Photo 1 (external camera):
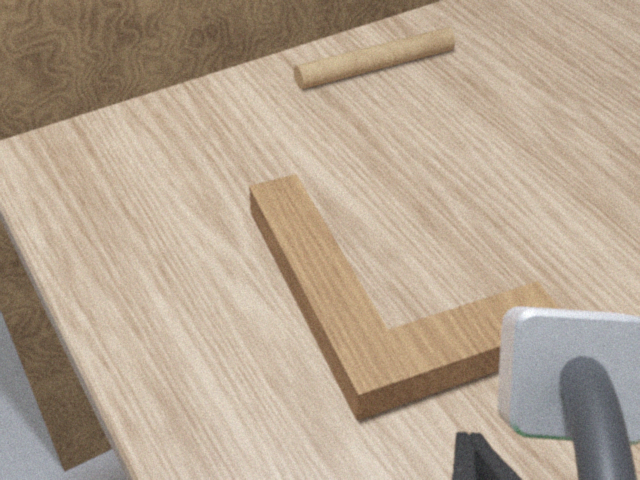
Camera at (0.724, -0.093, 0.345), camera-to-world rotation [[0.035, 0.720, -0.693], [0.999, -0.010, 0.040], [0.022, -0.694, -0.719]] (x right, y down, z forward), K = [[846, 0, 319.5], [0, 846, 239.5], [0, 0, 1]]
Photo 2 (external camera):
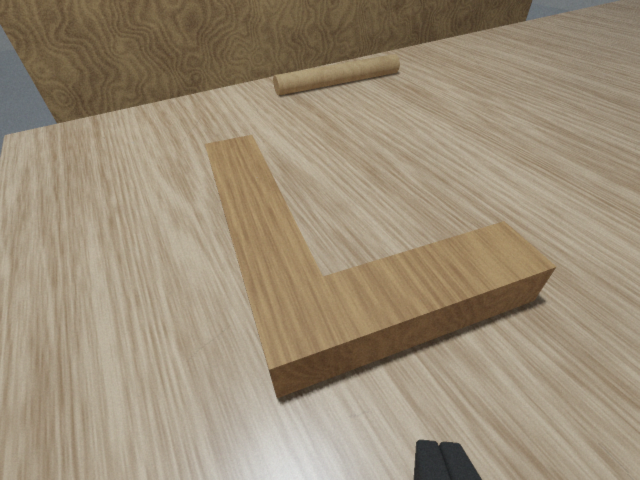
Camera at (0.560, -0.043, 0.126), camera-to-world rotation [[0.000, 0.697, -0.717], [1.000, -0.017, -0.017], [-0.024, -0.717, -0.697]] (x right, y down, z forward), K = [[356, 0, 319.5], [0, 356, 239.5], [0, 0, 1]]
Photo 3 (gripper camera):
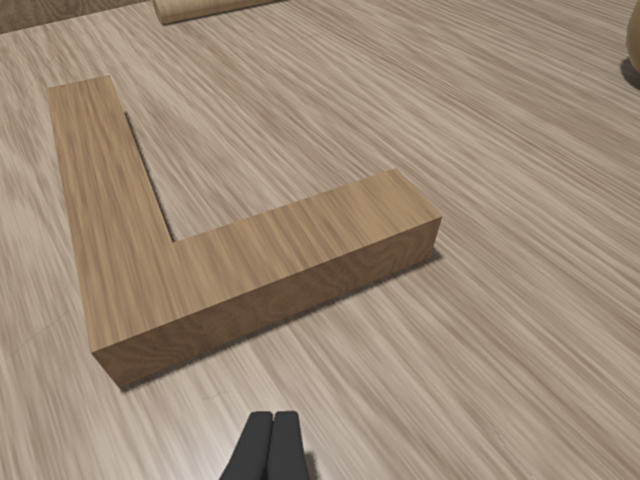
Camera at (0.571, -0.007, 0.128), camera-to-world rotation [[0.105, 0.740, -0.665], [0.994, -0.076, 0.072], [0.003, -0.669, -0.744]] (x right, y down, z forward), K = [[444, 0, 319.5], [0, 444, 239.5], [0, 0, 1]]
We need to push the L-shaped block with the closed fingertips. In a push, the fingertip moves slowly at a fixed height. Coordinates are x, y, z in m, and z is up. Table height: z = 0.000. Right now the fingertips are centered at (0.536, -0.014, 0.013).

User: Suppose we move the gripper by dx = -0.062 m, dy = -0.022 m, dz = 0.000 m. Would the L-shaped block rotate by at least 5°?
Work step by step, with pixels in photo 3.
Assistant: The push goes from (275, 450) to (200, 262).
In photo 3, it goes mostly up.
The center of mass is at (179, 213). Projected to the push's height, it's at (178, 208).
The push's line passes through the center of mass.
Pushing up, through the center of mass, slides it with almost no turn.
Answer: No
